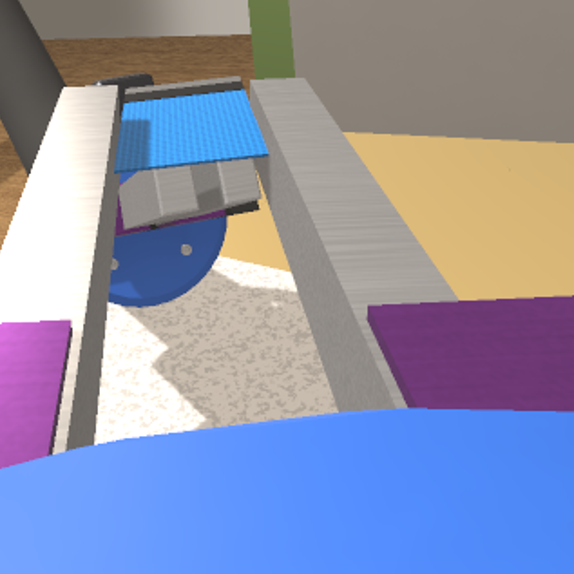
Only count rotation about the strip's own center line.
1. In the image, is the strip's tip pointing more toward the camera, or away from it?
away

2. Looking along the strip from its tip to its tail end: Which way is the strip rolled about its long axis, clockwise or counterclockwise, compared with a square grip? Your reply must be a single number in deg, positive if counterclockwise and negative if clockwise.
-5
